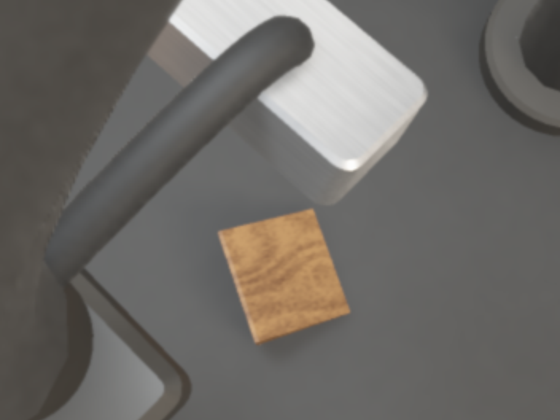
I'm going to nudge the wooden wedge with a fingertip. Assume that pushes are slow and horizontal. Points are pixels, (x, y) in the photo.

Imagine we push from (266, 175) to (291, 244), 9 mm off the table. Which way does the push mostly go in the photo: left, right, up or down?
down

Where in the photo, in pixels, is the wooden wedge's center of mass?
(272, 278)

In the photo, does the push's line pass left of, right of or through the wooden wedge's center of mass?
Right of it

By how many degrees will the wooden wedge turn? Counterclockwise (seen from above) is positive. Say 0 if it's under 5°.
-23
